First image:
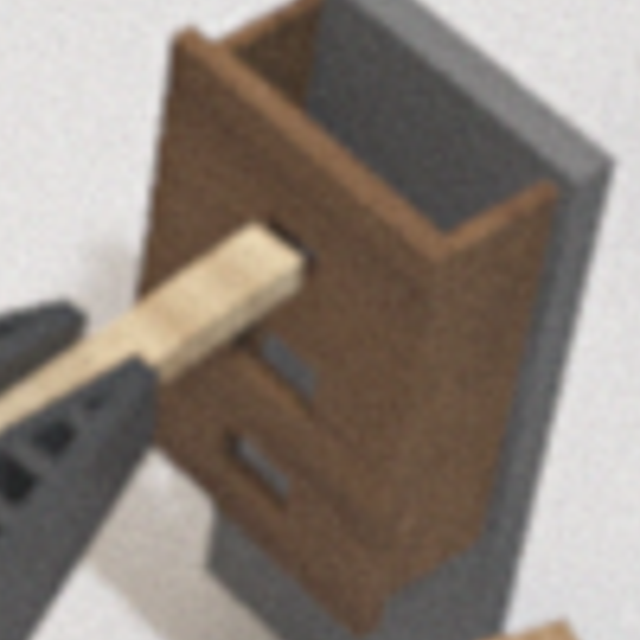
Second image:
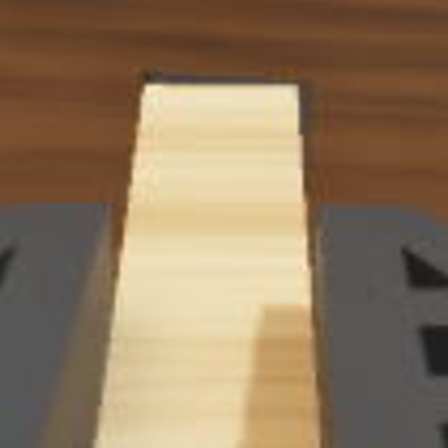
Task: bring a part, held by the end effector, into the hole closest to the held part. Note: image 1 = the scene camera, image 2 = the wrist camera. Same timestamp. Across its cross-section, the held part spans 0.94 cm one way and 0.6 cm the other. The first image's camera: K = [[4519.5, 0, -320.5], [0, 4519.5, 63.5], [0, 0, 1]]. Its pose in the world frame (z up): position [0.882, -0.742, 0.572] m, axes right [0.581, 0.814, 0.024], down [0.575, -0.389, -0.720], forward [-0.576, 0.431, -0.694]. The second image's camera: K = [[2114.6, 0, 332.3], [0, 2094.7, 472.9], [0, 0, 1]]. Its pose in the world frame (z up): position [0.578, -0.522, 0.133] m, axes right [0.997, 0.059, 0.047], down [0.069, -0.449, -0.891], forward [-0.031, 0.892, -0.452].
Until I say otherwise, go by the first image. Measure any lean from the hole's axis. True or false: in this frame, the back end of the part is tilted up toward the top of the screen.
False

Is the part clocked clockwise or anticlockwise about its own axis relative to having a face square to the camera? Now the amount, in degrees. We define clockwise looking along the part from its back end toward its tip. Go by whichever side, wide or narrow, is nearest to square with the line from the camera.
Can't tell exactly from this view: somewhere between 6 degrees clockwise and 39 degrees anticlockwise. I'd look again from closer, or from another side.

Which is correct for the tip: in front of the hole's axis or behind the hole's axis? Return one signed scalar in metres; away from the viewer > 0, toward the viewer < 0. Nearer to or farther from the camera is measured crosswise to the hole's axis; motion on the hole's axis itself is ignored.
-0.001
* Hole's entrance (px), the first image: (291, 252)
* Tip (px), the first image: (275, 256)
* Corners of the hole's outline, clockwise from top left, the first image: (270, 214), (318, 256), (312, 290), (264, 248)
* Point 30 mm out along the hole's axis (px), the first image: (137, 339)
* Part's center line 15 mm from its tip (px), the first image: (203, 306)
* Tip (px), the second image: (221, 131)
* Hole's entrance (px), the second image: (226, 131)
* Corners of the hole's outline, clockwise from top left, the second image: (143, 71), (311, 81), (307, 190), (143, 180)
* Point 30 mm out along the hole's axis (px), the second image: (176, 307)
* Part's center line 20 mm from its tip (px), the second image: (217, 253)
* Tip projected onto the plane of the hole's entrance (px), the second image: (225, 115)
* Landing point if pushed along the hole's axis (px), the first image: (291, 247)

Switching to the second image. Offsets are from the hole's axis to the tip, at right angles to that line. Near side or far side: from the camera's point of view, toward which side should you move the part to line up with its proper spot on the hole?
Far side

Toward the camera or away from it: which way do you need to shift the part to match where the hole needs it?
Away

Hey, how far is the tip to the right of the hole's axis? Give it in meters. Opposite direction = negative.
0.000
